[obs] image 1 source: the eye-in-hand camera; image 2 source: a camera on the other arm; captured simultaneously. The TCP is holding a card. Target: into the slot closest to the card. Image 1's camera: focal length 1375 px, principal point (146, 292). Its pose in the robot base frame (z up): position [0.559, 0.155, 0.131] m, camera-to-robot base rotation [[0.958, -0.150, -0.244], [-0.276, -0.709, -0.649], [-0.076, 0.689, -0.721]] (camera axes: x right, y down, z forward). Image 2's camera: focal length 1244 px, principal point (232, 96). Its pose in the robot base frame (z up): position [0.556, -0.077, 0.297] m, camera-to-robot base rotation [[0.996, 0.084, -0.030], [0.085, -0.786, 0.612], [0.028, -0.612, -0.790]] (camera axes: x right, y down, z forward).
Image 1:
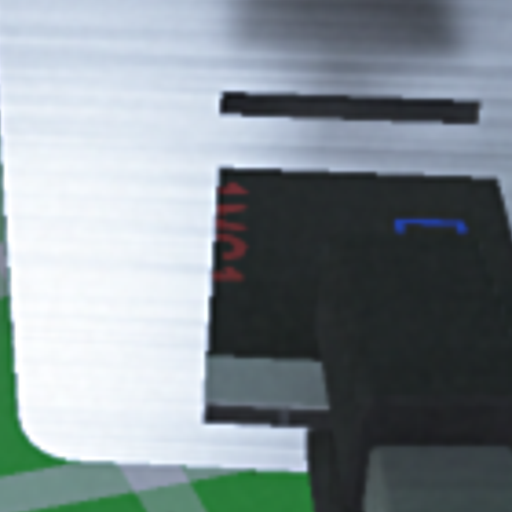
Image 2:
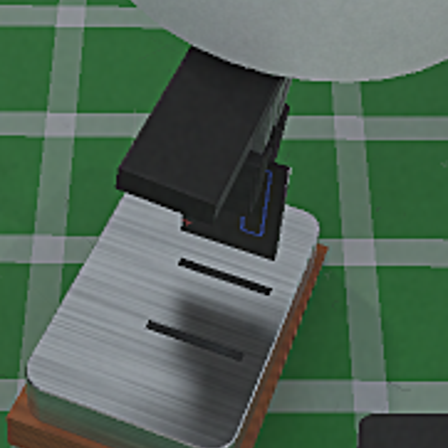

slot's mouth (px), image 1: (349, 108)
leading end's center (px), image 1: (355, 181)
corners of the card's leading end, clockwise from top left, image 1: (218, 165), (497, 176), (494, 197), (217, 186)
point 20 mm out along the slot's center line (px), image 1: (359, 220)
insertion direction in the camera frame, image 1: [0.08, -0.58, 0.81]
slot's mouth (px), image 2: (224, 276)
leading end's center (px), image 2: (228, 243)
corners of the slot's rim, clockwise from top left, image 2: (180, 257), (272, 288), (268, 296), (177, 264)
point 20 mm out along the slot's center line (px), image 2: (230, 225)
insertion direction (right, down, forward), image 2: [-0.08, 0.71, 0.70]
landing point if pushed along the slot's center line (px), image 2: (224, 276)
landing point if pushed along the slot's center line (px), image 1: (349, 108)

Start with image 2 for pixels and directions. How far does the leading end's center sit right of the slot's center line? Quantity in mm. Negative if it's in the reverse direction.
0.0

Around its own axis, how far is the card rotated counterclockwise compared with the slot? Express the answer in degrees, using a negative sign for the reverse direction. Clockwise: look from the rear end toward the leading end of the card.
0

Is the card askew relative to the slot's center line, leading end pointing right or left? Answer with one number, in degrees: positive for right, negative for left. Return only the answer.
0
